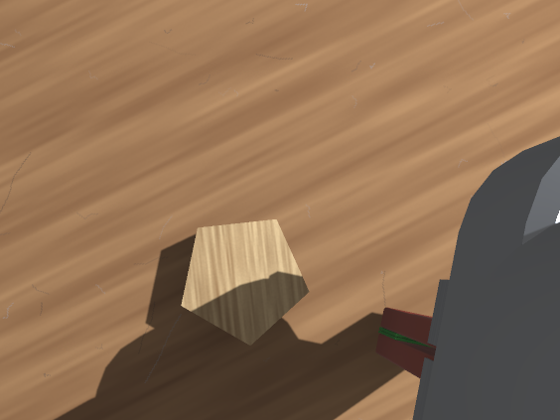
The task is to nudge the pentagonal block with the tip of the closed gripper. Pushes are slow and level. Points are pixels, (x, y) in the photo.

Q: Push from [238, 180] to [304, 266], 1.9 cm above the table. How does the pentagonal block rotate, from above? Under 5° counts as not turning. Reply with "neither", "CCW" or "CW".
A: CW
